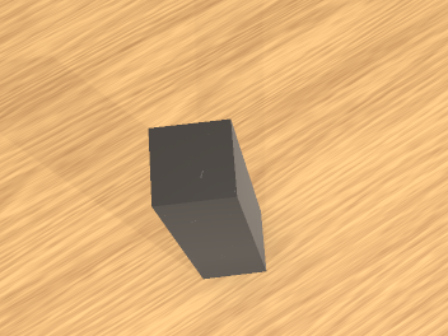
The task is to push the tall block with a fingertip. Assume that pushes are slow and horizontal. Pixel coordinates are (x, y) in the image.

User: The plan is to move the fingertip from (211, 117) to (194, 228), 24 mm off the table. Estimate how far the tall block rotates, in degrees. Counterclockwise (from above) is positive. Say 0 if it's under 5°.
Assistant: 35

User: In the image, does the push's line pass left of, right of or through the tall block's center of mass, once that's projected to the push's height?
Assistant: Left of it

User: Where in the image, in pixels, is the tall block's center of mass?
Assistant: (215, 209)

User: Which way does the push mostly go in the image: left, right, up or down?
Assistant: down
